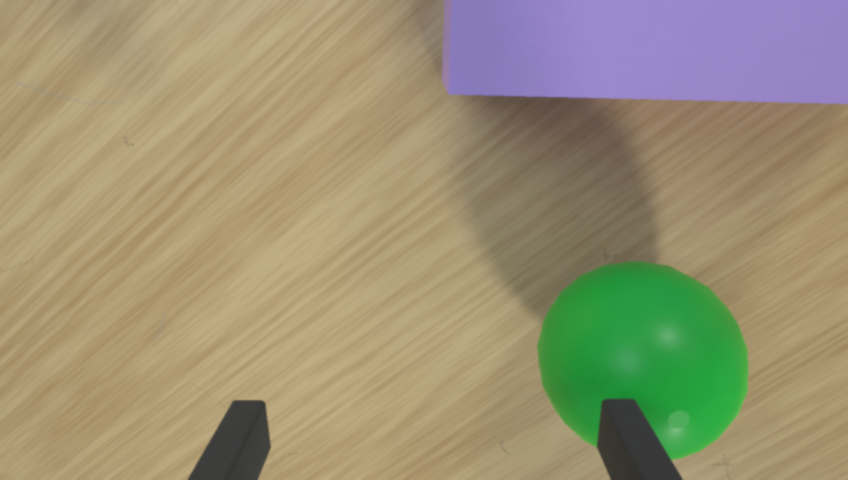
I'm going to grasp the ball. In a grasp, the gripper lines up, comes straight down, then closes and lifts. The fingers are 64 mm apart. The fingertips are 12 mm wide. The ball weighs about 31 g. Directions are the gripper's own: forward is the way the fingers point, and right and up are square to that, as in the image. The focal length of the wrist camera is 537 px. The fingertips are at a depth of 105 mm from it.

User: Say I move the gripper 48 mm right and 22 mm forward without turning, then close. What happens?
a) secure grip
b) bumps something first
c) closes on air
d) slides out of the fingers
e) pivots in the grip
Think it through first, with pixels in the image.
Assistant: Open fingertips: [502, 363] and [779, 361]
Their height above the table: 27 mm
Way in: clear.
The fingers overlap it by 19 mm from their tips.
Width at the pads: 44 mm
Once gripped, the pads press on it about 10° from head-on.
Weight: about 31 g
Center of mass: [636, 357], 1 mm horizontally from the middle of where it's gripped
The pads can hold that.
Answer: a
